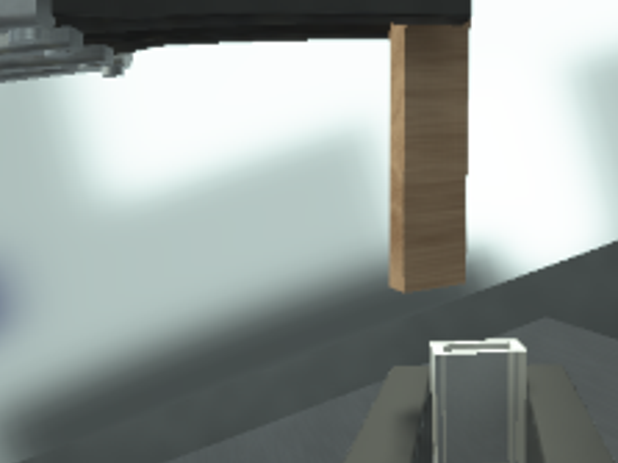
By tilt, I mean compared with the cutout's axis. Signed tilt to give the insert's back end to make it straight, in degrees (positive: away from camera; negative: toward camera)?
+5.8°
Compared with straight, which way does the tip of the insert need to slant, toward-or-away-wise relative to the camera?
Toward the camera
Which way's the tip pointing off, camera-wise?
Away from the camera.
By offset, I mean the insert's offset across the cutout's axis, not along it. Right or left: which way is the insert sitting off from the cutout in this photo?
left
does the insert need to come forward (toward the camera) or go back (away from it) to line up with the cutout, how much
back, 3.8 mm
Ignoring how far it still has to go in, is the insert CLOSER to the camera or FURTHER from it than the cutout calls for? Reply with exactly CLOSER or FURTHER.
CLOSER
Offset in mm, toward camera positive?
3.8 mm
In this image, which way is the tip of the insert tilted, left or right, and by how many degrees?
Left, 1.6 degrees
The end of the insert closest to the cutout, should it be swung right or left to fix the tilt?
It should be swung right.
